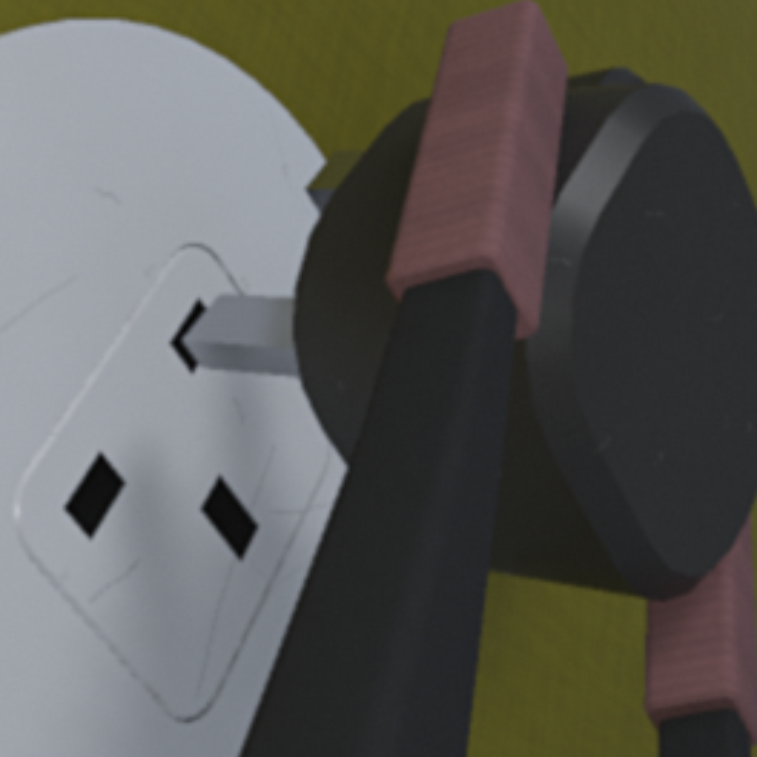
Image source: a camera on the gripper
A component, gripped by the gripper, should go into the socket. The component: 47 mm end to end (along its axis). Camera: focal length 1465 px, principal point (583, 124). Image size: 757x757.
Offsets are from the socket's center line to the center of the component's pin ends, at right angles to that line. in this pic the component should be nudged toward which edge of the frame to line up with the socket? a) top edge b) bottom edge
b
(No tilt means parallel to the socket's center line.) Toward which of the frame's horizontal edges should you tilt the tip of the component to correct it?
Toward the bottom edge
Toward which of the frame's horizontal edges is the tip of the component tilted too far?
Toward the top edge
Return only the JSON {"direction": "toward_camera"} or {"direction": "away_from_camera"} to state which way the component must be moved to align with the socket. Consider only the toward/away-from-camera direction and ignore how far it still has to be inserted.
{"direction": "toward_camera"}
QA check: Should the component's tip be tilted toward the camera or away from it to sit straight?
The tip should be tilted 7° toward the camera.
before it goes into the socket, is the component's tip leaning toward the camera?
no
